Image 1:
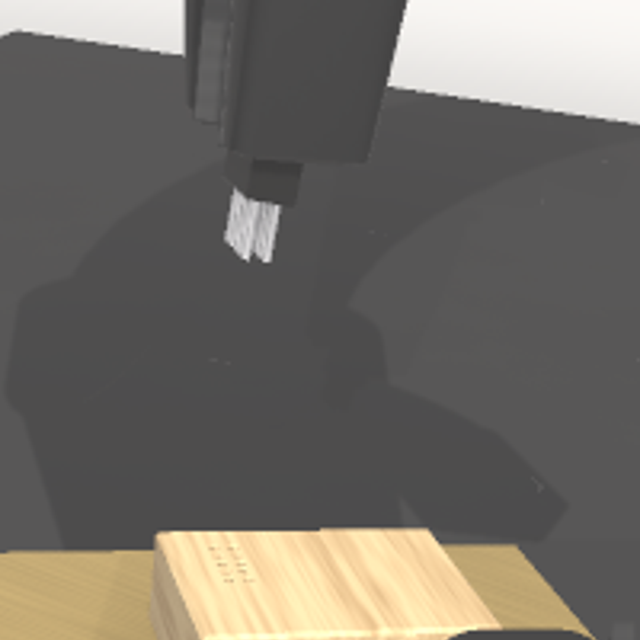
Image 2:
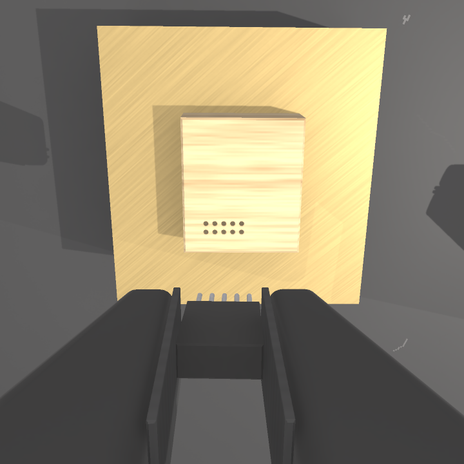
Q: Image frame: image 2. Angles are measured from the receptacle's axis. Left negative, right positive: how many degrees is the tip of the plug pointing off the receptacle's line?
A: 2°
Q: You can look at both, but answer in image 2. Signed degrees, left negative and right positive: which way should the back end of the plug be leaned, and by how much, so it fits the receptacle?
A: +2°
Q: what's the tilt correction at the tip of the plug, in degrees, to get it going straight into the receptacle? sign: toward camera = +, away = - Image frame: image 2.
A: +6°
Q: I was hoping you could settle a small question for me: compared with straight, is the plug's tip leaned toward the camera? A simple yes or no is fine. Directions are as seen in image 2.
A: No
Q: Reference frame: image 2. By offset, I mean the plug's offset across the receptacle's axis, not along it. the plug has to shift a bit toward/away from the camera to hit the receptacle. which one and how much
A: toward, 2 mm
